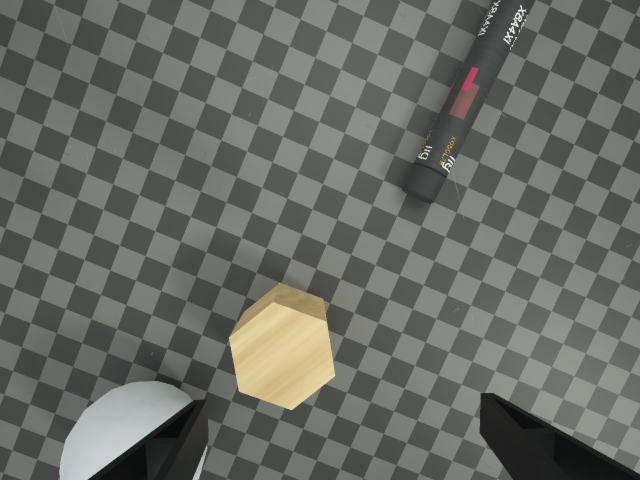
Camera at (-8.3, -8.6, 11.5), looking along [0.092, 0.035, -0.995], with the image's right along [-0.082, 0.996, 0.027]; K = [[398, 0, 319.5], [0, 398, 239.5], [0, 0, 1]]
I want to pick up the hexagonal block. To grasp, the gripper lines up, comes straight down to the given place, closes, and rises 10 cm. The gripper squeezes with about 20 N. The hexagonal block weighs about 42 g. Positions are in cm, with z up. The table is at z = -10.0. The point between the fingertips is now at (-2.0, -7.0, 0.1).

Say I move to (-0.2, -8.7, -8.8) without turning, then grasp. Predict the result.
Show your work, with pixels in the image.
Open fingertips: (215, 357) and (372, 354)
Their height above the table: 1.2 cm
Way in: clear.
The fingers overlap it by 3.0 cm from their tips.
Width at the pads: 4.4 cm
Once gripped, the pads press on it about 5° from head-on.
Weight: about 42 g
Center of mass: (285, 340), 1.2 cm horizontally from the middle of where it's gripped
The pads can hold that.
Answer: It's held firmly, and lifts cleanly.

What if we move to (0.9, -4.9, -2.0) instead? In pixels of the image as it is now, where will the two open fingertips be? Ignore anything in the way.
(275, 469) and (501, 462)

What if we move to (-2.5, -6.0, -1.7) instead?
(251, 379) and (488, 374)

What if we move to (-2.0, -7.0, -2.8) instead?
(227, 377) and (447, 372)
